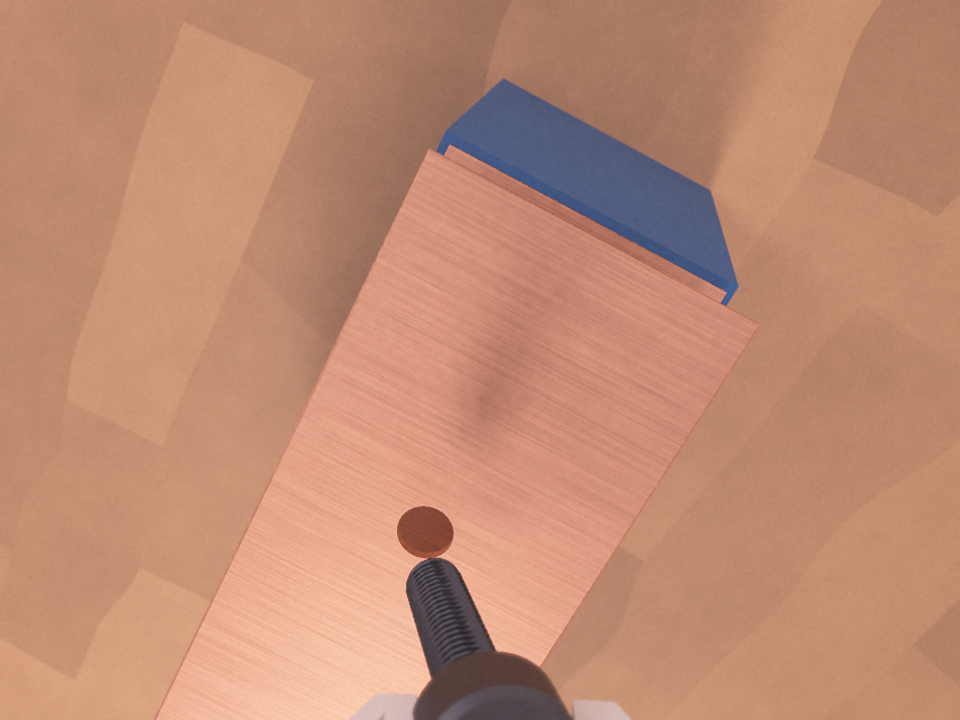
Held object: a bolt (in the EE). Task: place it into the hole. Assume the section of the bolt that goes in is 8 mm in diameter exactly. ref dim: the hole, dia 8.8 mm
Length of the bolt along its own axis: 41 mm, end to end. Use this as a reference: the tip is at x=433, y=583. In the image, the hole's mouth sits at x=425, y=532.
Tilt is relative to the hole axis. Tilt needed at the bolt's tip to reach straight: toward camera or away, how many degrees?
Toward, 11°
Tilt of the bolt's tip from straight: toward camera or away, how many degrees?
Away, 11°
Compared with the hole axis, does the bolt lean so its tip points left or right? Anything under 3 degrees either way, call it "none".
left
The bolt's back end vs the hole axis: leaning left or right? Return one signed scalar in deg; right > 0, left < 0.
14
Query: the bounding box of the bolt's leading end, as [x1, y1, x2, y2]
[405, 557, 461, 610]
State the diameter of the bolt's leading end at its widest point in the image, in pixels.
57 px
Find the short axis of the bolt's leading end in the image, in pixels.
52 px
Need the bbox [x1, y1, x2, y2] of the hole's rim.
[396, 506, 453, 558]
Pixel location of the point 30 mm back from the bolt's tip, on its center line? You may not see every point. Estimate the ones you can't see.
x=477, y=701
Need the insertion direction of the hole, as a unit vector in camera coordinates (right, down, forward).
[0.09, -0.27, 0.96]
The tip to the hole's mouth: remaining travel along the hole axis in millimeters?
13.4 mm
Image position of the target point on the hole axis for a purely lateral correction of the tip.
x=411, y=578
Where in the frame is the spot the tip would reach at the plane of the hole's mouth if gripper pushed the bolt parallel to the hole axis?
x=445, y=537
